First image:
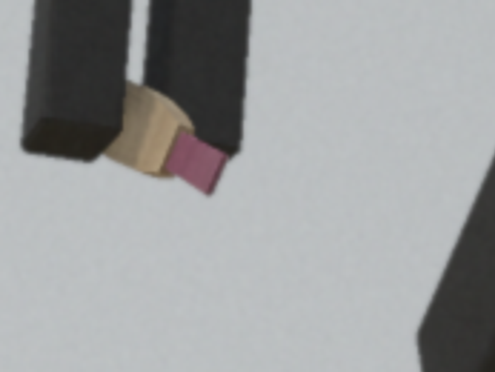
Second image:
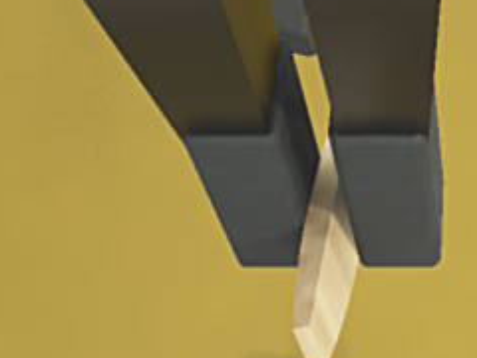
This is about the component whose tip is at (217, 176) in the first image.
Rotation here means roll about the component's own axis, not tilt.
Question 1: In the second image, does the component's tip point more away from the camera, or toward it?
Away

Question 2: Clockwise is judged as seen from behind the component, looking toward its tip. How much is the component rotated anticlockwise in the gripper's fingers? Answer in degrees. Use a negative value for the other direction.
13
